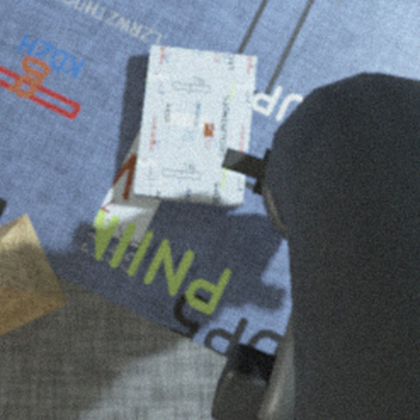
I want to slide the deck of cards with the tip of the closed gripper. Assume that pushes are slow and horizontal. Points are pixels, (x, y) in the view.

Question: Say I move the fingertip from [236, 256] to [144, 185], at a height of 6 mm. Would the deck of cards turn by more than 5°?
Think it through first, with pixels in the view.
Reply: In the view, it goes mostly left.
The center of mass is at [195, 126].
The push's line passes below the center of mass.
Pushing left, below the center of mass, turns it clockwise.
Answer: Yes.
